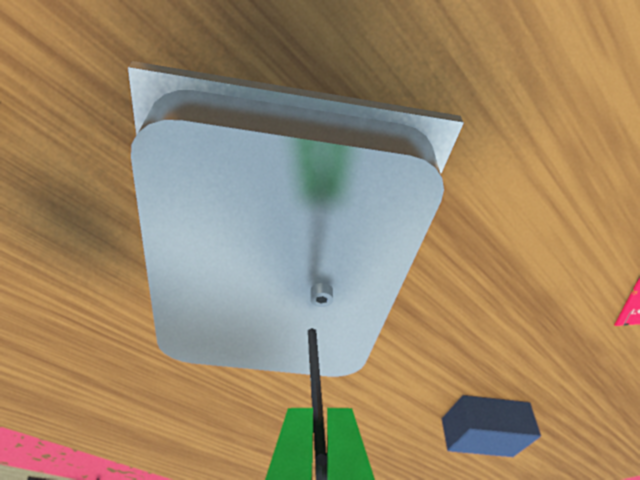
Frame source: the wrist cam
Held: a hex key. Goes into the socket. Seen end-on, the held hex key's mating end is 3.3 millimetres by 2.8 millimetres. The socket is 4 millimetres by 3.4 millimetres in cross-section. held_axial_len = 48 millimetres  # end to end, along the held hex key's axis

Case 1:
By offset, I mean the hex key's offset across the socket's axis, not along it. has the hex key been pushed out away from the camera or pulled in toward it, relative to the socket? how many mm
pushed out away from the camera, 7.6 mm

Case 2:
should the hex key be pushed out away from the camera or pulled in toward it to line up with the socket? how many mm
pulled in toward the camera, 7.6 mm

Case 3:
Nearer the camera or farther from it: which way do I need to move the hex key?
Nearer the camera.

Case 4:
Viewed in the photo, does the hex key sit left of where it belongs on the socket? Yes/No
Yes

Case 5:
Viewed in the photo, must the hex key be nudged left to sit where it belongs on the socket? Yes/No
No

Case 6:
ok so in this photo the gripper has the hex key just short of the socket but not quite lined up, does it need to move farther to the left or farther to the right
farther to the right

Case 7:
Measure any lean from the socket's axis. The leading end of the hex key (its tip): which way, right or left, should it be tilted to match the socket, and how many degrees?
Right, 4°

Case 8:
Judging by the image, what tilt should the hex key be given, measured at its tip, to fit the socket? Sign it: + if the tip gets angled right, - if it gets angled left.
4°

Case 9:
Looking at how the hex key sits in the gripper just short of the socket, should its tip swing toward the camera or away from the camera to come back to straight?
Its tip should swing 16° toward the camera.

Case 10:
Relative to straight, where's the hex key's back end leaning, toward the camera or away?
It's leaning toward the camera.
